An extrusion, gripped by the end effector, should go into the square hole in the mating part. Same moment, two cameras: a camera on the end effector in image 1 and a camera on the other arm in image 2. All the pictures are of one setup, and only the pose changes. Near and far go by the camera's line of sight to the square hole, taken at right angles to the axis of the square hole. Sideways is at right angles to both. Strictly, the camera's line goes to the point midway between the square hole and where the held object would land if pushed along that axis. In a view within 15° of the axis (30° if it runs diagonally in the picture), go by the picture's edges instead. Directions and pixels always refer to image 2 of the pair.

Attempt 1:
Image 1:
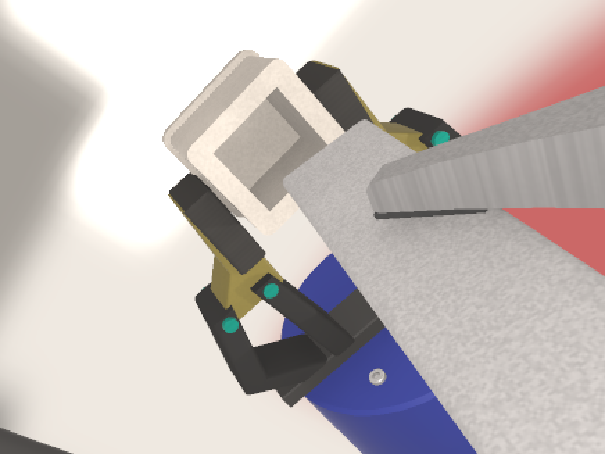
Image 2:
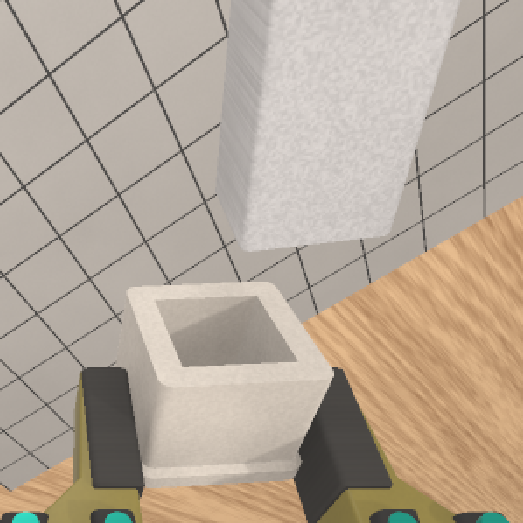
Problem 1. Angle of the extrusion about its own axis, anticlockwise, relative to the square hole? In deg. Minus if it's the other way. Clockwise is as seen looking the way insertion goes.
-6

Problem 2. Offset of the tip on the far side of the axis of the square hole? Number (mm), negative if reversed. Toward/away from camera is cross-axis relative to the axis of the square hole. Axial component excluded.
-4.5

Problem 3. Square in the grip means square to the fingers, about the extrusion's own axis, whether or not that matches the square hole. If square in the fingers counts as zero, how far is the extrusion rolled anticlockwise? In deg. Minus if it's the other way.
+12

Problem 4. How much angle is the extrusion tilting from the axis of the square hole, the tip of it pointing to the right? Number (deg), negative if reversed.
+7
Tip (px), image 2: (295, 209)

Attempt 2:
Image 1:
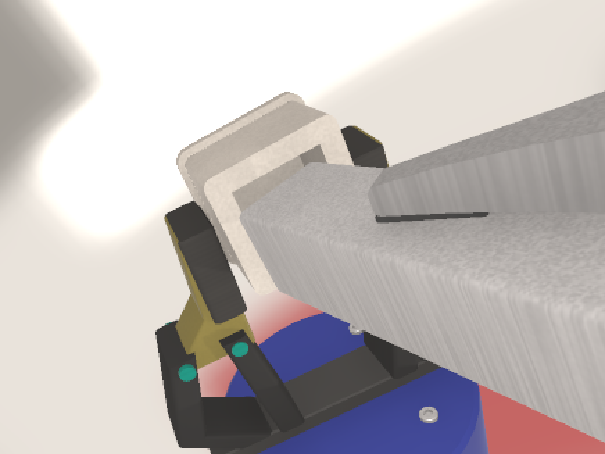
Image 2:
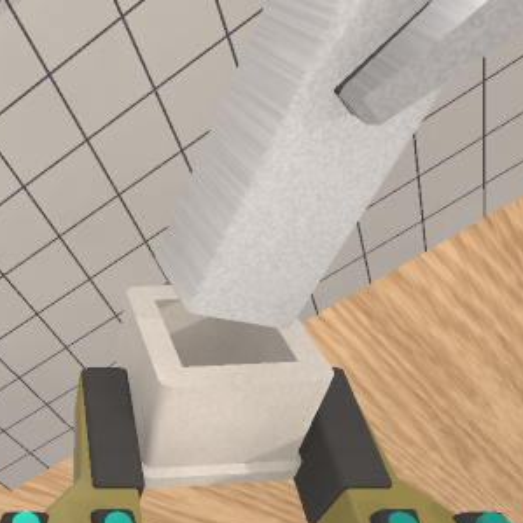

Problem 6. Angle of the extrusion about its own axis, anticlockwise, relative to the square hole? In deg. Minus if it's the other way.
+2

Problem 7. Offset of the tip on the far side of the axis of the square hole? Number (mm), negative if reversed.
-1.1

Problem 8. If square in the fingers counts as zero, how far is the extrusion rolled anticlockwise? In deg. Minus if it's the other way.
+1

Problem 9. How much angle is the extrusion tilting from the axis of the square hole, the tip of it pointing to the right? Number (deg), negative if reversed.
-12
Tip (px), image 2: (219, 290)

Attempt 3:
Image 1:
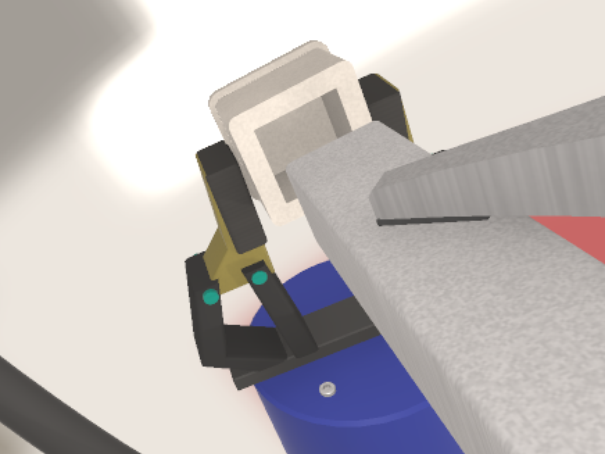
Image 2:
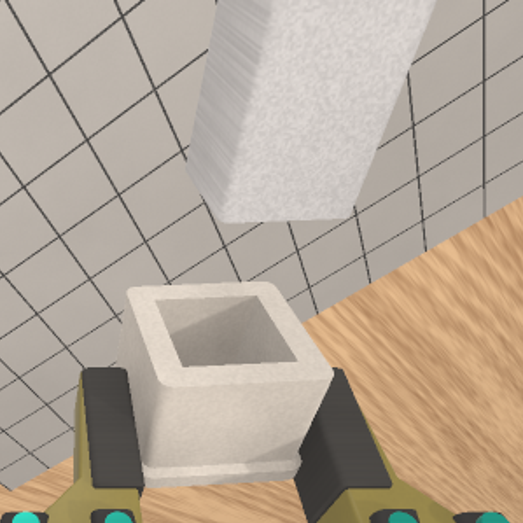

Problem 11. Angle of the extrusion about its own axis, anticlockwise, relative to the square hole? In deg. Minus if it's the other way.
0

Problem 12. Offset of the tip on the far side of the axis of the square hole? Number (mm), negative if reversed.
0.0

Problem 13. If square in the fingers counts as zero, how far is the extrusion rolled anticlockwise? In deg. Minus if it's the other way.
0

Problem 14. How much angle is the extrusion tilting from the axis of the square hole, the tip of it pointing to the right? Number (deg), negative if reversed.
0
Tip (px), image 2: (262, 190)
